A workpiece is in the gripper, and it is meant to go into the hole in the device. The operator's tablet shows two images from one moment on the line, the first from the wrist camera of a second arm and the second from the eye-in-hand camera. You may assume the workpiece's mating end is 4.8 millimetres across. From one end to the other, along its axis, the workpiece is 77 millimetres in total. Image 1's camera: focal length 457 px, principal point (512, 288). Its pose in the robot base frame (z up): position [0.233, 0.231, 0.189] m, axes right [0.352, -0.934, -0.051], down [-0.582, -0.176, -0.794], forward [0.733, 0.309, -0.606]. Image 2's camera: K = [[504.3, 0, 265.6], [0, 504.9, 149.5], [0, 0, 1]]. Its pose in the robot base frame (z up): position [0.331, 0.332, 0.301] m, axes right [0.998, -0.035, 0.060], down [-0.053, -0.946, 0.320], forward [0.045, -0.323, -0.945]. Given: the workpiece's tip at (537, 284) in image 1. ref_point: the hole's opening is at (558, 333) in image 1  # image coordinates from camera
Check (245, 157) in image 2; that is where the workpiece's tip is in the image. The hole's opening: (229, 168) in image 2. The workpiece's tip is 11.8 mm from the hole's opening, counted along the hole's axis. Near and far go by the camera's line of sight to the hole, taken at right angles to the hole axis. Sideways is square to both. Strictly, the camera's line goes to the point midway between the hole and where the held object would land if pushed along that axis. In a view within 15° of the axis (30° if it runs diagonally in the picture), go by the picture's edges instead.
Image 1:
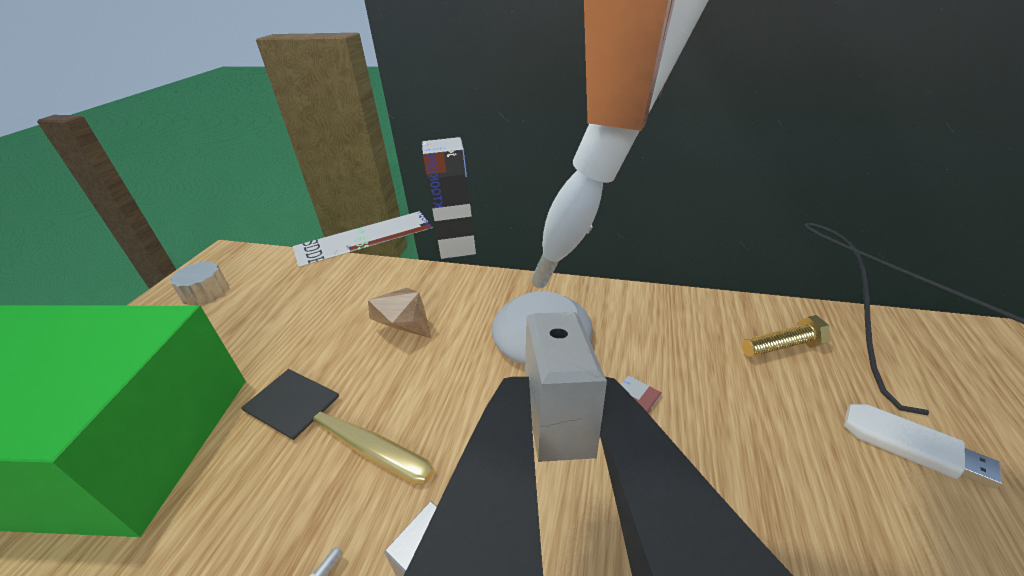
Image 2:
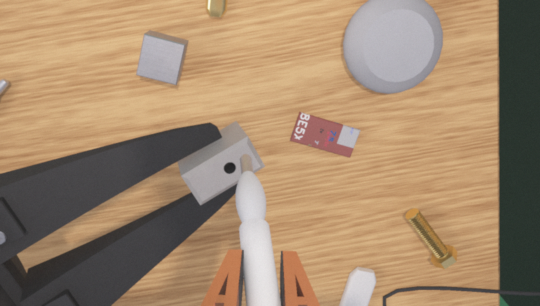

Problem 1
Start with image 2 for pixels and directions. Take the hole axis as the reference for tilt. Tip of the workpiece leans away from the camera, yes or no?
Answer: No
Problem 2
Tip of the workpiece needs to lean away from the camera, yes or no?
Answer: Yes
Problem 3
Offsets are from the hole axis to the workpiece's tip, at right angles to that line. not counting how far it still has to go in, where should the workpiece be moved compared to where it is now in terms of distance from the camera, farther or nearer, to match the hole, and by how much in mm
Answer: farther, 5.3 mm
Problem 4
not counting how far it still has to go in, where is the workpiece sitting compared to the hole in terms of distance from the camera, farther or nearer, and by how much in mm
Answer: nearer, 5.3 mm
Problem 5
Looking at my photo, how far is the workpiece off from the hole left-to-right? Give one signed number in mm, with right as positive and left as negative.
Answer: +7.8 mm
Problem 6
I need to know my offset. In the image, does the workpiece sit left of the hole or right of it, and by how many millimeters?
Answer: Right of it, 7.8 mm
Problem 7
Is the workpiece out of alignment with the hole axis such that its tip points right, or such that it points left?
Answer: Right
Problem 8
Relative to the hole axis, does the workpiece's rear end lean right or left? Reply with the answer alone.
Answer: Left
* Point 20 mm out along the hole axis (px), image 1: (562, 269)
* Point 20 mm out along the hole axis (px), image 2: (238, 185)
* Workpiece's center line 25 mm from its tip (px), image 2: (250, 202)
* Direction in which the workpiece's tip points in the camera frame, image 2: [-0.11, -0.64, 0.76]
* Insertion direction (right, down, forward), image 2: [-0.24, -0.30, 0.92]
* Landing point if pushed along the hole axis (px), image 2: (239, 148)
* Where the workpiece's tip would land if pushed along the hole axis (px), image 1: (536, 319)
